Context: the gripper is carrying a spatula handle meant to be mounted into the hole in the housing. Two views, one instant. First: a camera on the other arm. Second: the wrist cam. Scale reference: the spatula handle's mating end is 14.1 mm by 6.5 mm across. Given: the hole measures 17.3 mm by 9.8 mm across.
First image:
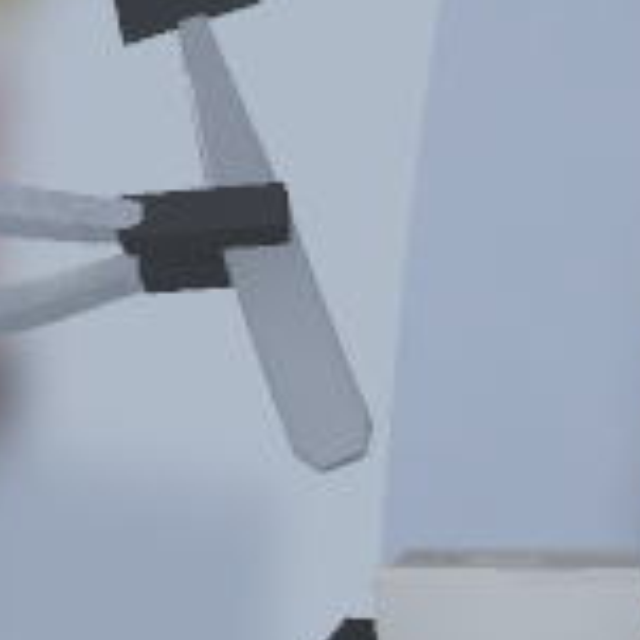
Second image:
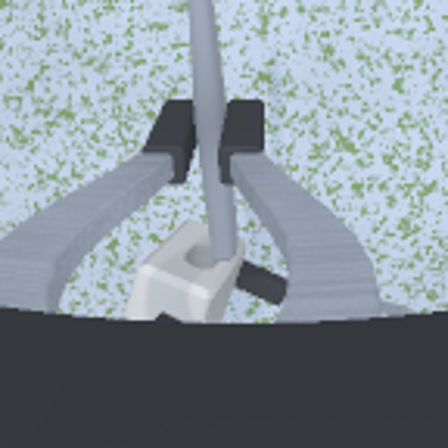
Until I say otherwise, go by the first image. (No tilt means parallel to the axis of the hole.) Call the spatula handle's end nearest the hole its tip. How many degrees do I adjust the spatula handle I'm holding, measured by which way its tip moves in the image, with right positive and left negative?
-22.2°
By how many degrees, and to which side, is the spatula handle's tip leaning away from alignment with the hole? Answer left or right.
22.2 degrees, right
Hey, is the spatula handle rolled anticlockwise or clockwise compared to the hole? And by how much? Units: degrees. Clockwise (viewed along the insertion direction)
15.6° anticlockwise
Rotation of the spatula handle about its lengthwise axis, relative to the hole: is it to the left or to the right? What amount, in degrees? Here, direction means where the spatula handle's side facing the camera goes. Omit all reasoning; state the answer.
15.6° right
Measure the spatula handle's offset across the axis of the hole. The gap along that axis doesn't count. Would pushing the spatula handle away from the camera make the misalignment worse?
No
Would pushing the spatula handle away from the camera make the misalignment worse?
No
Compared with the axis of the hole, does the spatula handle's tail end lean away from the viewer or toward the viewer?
Away
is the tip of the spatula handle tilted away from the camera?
no
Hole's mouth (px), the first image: [502, 561]
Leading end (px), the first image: [343, 462]
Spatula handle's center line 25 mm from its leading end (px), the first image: [291, 328]
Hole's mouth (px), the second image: [203, 256]
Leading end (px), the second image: [226, 250]
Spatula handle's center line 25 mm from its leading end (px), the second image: [218, 183]
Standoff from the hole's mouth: 17.2 mm
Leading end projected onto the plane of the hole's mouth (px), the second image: [208, 301]
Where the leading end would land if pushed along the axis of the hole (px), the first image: [346, 567]
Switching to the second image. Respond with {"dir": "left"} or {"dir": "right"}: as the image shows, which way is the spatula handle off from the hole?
{"dir": "right"}
